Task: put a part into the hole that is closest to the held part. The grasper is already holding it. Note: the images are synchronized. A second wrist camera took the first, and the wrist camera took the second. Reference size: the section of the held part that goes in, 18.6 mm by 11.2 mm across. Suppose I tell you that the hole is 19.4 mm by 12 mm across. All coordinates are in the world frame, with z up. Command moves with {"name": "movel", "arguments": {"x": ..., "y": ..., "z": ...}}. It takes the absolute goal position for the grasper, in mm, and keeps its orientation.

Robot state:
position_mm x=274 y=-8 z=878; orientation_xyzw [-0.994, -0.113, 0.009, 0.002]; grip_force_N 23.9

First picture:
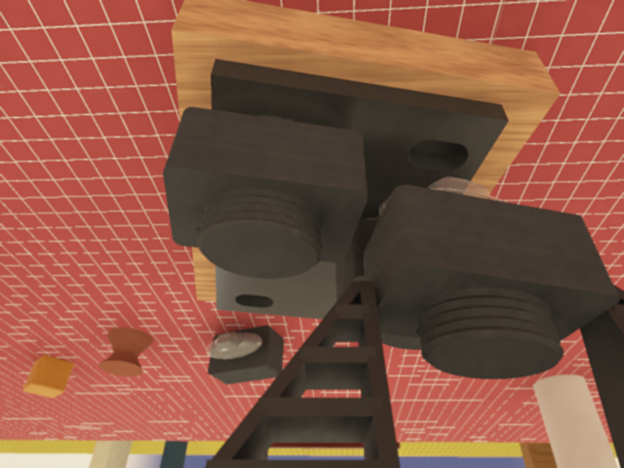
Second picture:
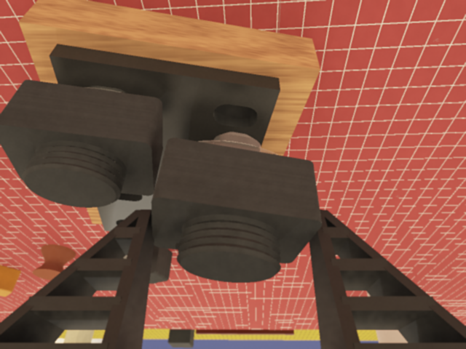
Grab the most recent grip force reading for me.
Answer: 23.9 N
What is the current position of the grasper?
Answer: x=274 y=-8 z=878
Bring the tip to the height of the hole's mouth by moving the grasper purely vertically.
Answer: {"name": "movel", "arguments": {"x": 274, "y": -8, "z": 861}}
